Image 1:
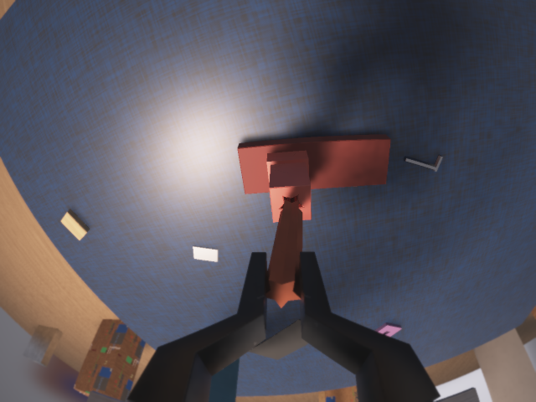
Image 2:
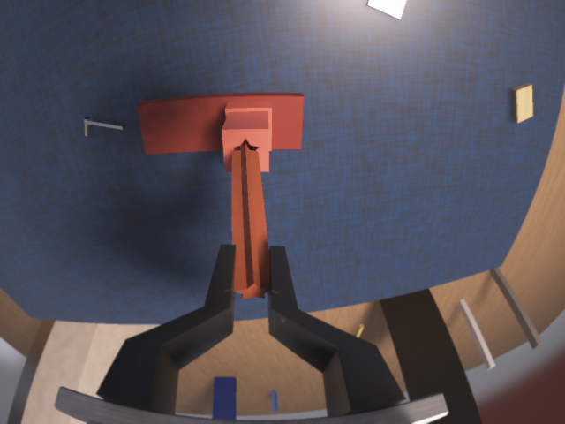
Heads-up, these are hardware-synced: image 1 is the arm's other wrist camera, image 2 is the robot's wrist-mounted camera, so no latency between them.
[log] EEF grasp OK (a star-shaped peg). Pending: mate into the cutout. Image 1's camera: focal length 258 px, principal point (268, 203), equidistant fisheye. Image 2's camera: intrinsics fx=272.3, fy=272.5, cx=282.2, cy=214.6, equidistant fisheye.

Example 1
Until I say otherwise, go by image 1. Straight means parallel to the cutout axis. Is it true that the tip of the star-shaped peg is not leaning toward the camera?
Yes

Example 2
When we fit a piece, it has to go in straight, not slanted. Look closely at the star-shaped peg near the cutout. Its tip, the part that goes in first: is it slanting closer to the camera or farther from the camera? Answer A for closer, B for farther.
B
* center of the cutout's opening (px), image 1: (291, 204)
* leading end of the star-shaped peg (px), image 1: (291, 208)
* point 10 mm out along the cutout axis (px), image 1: (292, 216)
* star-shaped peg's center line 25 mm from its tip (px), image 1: (289, 231)
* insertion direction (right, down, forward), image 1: [0.03, -0.54, 0.84]
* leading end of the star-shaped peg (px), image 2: (245, 154)
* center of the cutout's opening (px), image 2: (245, 151)
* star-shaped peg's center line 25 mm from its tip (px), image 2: (247, 195)
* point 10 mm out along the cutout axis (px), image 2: (244, 161)
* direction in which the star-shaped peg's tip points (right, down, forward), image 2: [-0.13, -0.76, 0.64]
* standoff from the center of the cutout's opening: 4 mm
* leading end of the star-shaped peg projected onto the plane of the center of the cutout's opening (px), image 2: (245, 151)
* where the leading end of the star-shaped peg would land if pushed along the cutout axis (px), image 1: (291, 204)
